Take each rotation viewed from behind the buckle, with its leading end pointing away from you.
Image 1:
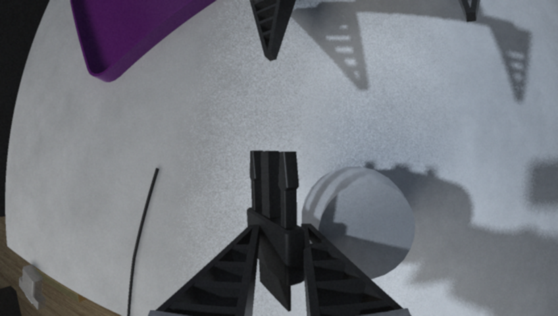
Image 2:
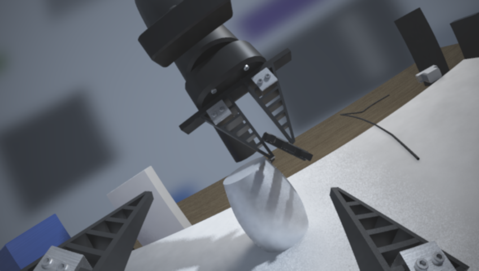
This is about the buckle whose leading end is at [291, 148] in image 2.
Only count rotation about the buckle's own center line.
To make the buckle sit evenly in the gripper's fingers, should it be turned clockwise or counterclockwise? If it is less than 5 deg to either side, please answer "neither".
Counterclockwise

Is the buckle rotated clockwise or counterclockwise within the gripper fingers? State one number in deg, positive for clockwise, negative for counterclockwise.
28
